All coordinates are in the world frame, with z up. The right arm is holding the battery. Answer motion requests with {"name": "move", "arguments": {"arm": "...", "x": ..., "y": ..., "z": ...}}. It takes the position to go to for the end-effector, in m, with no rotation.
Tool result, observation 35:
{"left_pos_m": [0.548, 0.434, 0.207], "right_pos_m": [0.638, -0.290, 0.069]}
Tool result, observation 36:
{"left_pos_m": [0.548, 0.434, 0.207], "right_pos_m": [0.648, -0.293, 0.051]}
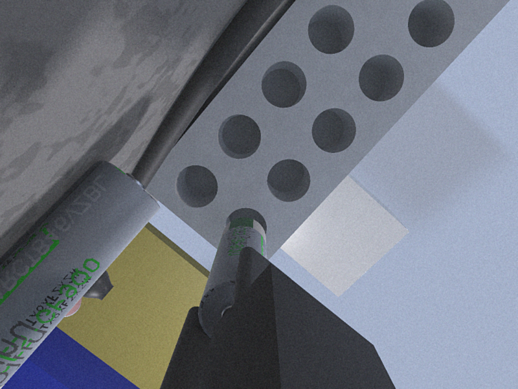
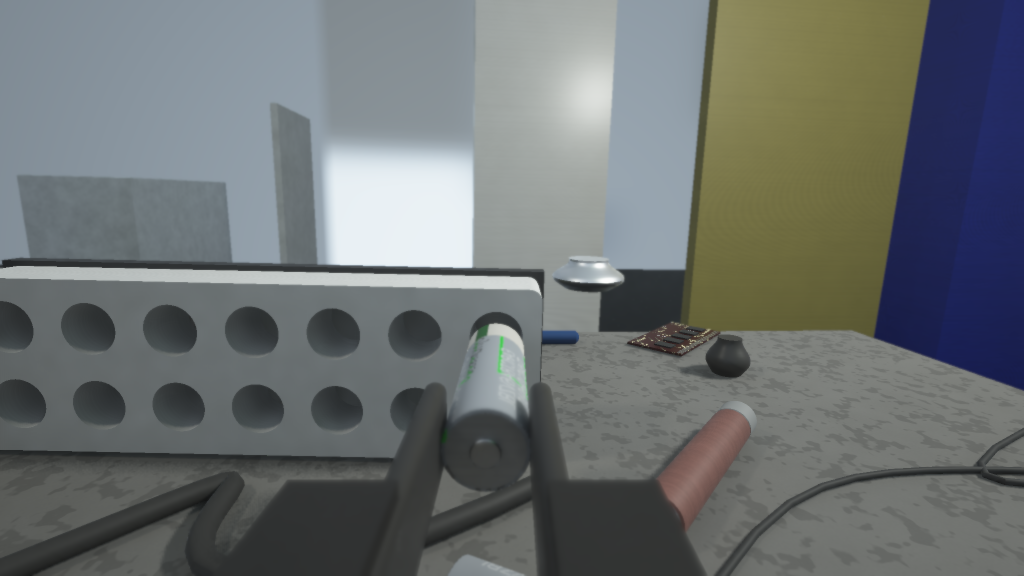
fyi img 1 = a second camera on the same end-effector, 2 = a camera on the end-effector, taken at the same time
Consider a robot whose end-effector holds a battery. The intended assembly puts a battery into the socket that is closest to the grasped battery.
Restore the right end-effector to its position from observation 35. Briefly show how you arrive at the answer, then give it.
Now at [0.648, -0.293, 0.051]
Move by [-0.010, 0.003, 0.018]
x: 0.648 - 0.010 = 0.638
y: -0.293 + 0.003 = -0.290
z: 0.051 + 0.018 = 0.069
Answer: {"name": "move", "arguments": {"arm": "right", "x": 0.638, "y": -0.290, "z": 0.069}}
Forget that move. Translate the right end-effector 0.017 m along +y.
{"name": "move", "arguments": {"arm": "right", "x": 0.648, "y": -0.276, "z": 0.051}}
